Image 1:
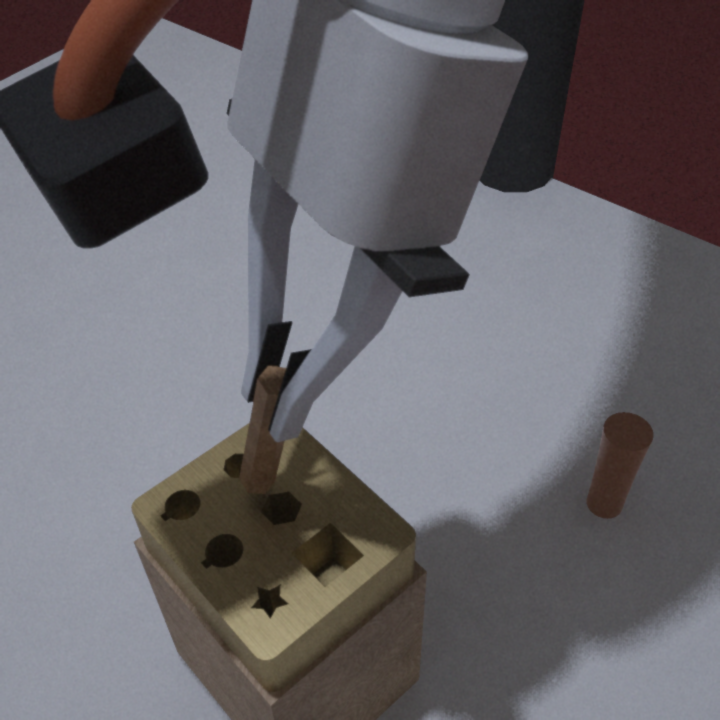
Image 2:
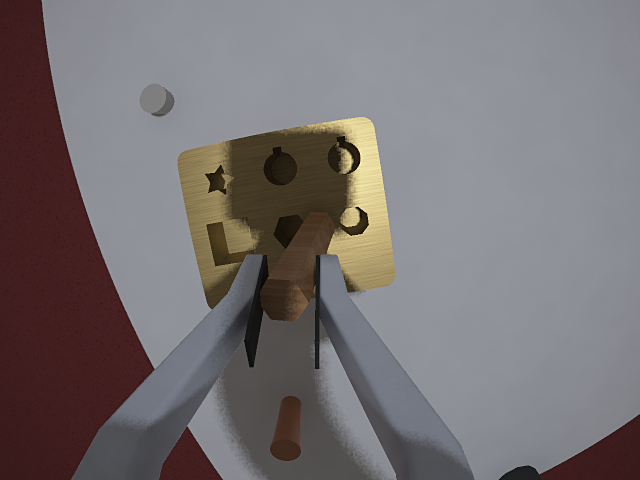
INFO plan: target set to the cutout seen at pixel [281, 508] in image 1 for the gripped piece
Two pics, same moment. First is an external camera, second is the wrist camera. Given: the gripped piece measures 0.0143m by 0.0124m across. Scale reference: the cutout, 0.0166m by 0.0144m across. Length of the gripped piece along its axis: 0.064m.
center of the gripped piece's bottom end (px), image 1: (257, 479)
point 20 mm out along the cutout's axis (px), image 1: (277, 479)
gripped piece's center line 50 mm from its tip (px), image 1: (273, 404)
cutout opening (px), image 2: (291, 231)
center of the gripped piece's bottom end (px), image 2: (318, 226)
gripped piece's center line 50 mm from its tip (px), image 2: (293, 278)
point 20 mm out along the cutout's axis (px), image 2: (287, 239)
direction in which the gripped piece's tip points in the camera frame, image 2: [0.15, -0.34, 0.93]
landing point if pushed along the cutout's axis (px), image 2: (318, 223)
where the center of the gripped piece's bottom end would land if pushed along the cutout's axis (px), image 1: (259, 490)
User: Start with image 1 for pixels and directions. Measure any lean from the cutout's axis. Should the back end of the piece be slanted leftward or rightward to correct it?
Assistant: It should be slanted leftward.
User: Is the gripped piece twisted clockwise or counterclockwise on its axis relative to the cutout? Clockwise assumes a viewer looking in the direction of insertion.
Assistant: clockwise
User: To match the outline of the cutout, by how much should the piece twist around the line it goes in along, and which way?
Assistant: Anticlockwise, 9.5°.
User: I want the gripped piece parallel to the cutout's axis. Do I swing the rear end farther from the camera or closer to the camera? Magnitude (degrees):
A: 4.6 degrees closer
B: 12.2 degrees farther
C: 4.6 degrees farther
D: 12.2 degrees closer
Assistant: C
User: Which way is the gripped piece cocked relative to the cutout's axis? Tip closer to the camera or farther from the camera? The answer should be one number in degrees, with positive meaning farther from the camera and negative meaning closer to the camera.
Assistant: 4.6
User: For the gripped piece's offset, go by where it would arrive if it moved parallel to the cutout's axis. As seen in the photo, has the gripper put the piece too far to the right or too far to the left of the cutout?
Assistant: It has put it too far to the left.
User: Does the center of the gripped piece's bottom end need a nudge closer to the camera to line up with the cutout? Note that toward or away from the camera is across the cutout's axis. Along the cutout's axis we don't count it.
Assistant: yes
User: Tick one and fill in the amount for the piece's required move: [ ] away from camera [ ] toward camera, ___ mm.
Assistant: Toward camera, 10 mm
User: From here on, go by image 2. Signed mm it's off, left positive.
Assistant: -12 mm
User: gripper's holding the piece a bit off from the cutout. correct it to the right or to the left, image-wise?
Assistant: to the left
